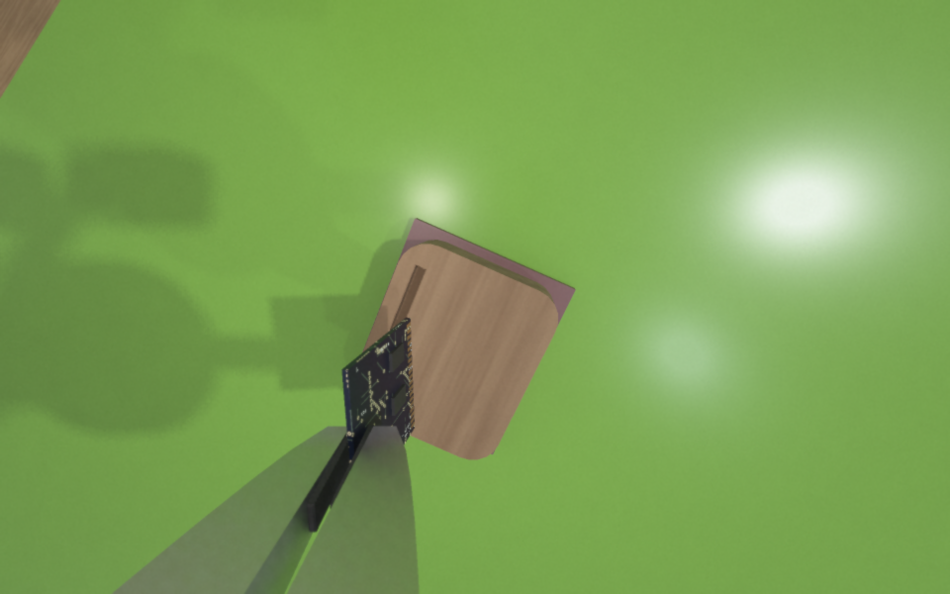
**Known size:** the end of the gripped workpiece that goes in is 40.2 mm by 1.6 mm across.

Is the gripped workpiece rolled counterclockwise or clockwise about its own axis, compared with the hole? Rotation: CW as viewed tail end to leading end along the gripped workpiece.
counterclockwise

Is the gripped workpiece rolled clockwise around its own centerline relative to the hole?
no

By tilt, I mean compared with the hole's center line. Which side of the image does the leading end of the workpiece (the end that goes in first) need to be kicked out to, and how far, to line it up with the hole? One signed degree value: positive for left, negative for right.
6°

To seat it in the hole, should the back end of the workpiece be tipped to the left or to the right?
right

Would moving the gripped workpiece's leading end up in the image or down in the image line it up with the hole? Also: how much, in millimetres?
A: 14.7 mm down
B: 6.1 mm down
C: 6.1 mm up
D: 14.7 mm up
D

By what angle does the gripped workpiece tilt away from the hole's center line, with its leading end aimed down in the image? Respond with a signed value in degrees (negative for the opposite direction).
-1
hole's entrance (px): (399, 319)
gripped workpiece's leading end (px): (410, 374)
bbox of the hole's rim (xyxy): [375, 265, 425, 370]
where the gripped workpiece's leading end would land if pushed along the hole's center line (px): (420, 357)
